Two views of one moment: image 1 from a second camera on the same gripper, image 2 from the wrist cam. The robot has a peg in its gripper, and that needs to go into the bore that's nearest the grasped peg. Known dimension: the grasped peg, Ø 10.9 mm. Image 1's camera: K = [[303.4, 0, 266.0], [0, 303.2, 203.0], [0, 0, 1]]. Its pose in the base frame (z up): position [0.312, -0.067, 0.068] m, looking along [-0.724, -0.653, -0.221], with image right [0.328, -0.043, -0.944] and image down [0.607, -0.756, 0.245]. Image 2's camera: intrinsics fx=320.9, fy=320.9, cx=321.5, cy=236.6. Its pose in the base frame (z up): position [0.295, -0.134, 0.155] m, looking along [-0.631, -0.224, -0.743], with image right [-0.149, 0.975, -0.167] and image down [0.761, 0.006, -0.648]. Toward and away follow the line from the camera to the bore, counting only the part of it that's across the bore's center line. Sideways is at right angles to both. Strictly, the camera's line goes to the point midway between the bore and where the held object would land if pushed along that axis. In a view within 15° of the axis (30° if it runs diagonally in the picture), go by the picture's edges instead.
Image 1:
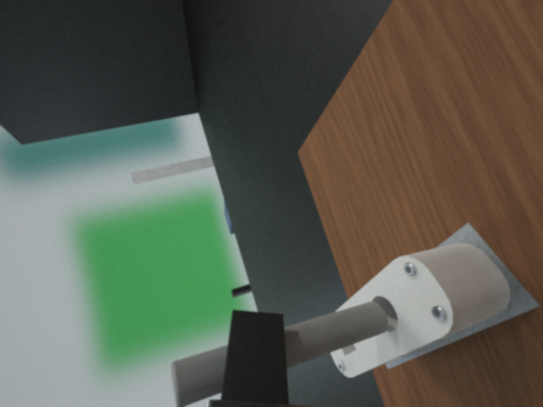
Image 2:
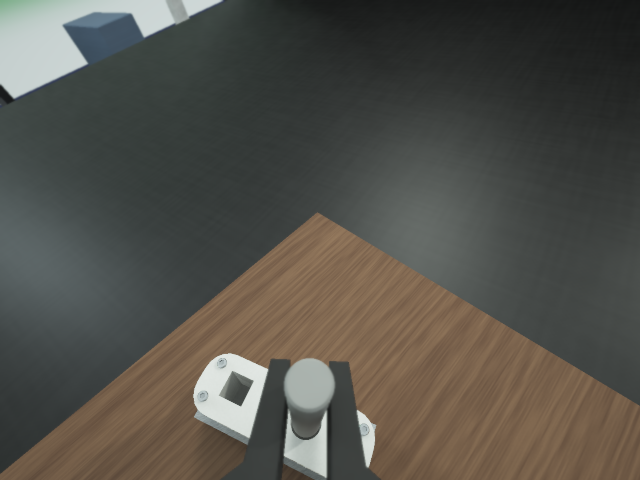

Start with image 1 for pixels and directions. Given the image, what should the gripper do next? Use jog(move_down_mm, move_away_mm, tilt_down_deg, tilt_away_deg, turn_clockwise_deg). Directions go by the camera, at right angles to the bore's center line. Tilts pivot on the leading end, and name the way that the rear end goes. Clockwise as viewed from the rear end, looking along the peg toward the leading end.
jog(-0.2, 0.1, 0, 1, 0)
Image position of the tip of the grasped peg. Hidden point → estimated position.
x=377, y=316
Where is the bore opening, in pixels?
x=383, y=313
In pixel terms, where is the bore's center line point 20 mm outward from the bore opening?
x=337, y=329
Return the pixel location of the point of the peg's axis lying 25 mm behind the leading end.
x=316, y=337
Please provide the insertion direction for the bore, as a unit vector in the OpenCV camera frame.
[0.91, -0.11, 0.40]
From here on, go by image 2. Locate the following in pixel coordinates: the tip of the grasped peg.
x=306, y=421
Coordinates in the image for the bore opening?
x=306, y=421
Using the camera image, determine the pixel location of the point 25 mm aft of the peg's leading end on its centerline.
x=307, y=412
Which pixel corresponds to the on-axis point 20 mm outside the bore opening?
x=306, y=414
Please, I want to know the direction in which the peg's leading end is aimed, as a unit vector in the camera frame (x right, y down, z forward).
[-0.05, 0.58, 0.81]
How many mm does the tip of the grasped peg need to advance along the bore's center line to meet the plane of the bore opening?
3.4 mm
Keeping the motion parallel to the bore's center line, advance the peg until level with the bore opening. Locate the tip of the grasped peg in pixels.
x=306, y=422
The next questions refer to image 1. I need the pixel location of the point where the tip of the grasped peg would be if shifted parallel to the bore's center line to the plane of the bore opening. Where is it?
x=384, y=314
